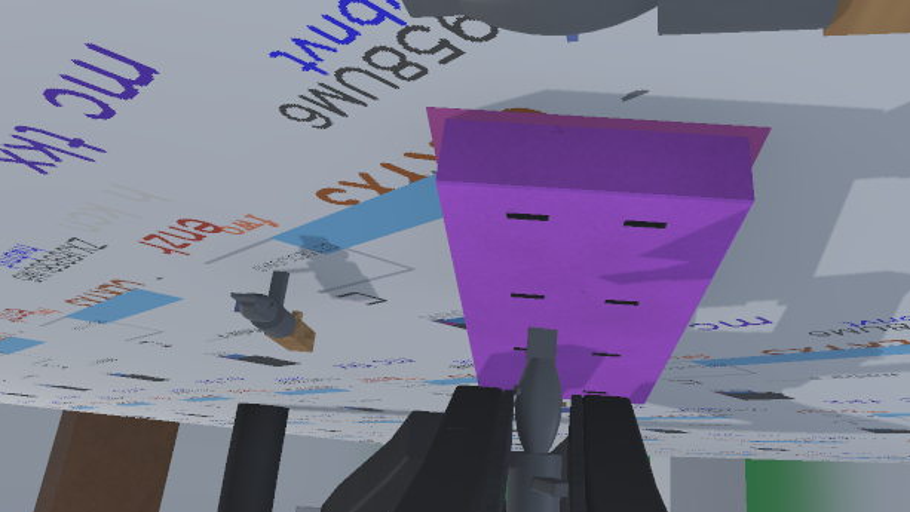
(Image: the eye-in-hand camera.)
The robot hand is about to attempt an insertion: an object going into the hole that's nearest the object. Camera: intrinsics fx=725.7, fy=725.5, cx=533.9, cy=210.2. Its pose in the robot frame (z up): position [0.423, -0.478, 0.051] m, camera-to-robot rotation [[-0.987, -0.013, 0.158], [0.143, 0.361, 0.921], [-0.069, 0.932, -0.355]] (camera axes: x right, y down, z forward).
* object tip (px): (542, 328)
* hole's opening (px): (527, 296)
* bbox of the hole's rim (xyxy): [511, 293, 544, 299]
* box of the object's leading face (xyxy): [528, 326, 557, 330]
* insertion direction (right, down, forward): [0.07, -0.87, 0.49]
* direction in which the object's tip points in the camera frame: [0.06, -0.96, 0.26]
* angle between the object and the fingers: 57 degrees
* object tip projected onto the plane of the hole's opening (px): (545, 291)
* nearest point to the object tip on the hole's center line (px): (524, 333)
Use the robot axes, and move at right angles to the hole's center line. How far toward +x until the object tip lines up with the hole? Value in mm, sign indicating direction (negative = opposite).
+3.6
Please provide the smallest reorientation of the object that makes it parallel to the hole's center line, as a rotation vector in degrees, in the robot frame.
[14, -1, 0]
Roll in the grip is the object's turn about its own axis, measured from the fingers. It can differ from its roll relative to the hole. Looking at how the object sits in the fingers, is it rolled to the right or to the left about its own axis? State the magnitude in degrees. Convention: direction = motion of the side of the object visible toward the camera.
right, 23 degrees
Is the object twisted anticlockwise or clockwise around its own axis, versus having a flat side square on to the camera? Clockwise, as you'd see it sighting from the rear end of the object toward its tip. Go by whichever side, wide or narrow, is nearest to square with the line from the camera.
clockwise
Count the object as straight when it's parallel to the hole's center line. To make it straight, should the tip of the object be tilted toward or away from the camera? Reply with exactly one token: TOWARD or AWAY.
AWAY
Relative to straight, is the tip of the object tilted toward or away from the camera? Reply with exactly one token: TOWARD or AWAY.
TOWARD
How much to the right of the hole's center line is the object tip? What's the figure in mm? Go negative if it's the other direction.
+3.2
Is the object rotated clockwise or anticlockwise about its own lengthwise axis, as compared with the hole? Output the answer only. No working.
clockwise
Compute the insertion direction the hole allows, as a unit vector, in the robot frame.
[0.02, 0.15, -0.99]
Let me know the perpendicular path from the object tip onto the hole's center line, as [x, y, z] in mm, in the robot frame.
[3.6, 2.4, 0.4]
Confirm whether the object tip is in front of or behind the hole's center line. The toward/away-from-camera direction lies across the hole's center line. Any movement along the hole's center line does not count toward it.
in front
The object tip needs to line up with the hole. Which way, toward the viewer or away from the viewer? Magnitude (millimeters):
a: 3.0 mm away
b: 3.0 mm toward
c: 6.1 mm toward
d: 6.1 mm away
a
